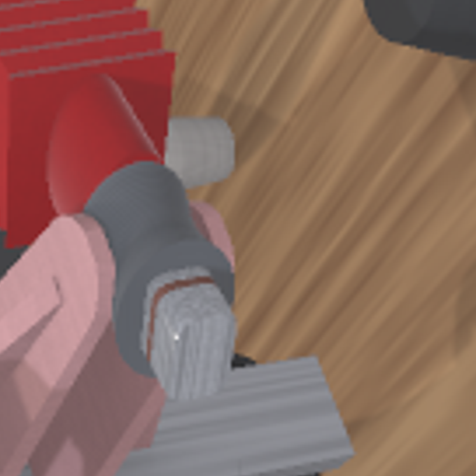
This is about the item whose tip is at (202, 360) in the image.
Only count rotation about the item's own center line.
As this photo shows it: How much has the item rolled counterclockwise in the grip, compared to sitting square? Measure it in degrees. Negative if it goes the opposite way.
+10

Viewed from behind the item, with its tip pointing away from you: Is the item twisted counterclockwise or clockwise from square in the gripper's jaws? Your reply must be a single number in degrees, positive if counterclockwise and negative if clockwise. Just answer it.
-10
